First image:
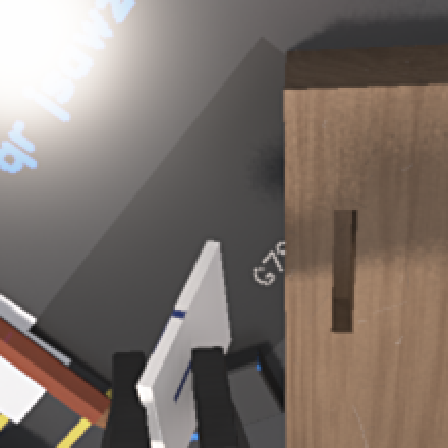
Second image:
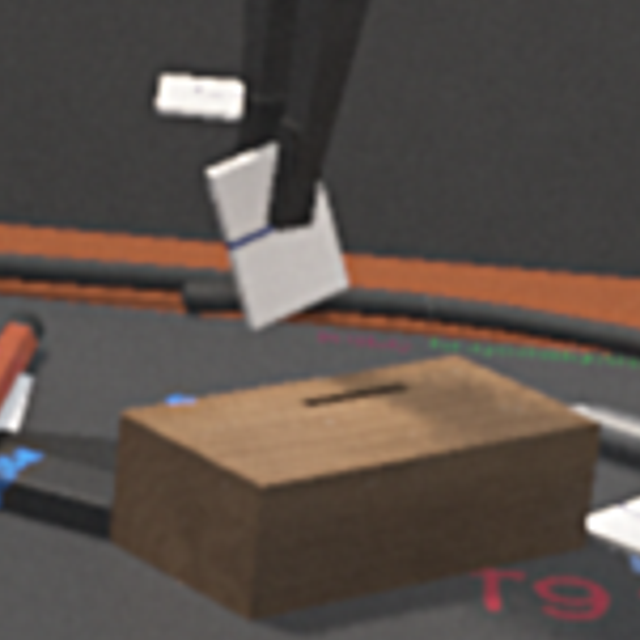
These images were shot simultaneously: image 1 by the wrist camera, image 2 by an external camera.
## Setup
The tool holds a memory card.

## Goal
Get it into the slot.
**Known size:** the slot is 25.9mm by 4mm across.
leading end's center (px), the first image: (220,292)
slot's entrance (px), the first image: (343,273)
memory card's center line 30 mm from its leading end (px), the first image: (160,428)
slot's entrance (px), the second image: (355,395)
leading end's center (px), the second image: (298,307)
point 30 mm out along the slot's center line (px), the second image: (370,245)
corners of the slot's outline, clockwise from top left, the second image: (296,400), (400,383), (413,389), (309,407)
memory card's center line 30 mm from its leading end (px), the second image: (260,162)
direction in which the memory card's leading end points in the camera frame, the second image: [0.24, 0.93, 0.28]
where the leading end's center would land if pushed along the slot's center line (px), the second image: (293,360)
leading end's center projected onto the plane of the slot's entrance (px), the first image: (224,262)

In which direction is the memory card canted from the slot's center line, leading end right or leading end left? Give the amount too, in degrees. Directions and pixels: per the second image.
right, 20°

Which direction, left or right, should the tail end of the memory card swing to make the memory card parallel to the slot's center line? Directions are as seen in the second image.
right

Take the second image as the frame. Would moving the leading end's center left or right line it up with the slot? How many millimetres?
right, 13 mm

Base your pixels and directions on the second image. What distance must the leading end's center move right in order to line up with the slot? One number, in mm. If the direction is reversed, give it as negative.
+13

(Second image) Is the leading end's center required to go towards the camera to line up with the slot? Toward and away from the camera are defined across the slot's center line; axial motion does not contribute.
yes

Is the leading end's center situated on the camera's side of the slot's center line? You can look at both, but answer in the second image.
no

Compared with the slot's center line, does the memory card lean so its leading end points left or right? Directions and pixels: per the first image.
right

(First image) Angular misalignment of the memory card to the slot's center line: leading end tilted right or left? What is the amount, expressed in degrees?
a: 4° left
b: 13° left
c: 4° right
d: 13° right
d

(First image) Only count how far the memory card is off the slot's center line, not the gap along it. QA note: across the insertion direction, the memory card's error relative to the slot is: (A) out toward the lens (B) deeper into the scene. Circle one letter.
A
